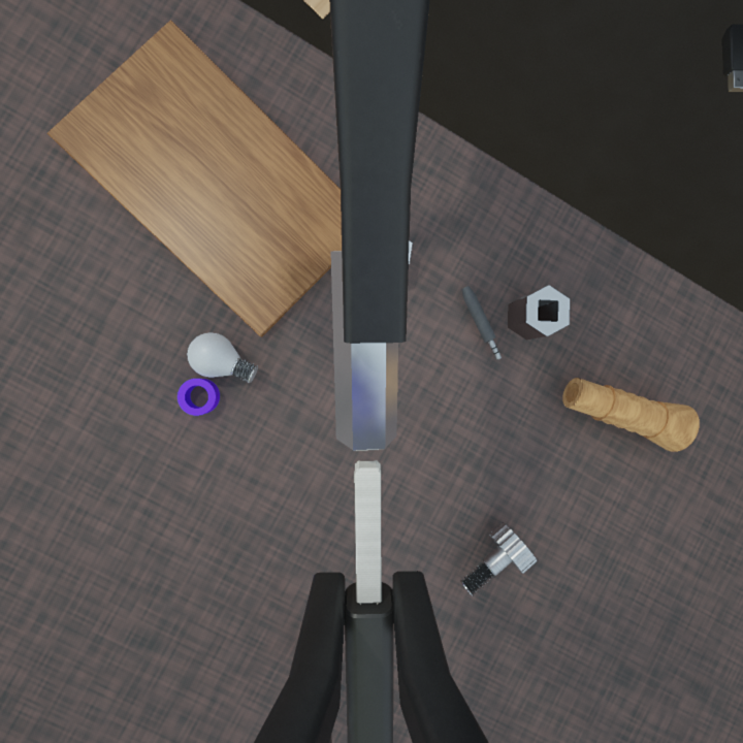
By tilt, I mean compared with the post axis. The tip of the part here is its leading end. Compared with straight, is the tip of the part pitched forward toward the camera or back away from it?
The tip is pitched back away from the camera.

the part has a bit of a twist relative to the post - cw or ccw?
ccw

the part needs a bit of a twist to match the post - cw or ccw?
cw

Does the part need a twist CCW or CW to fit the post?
It needs a 5° twist CW.
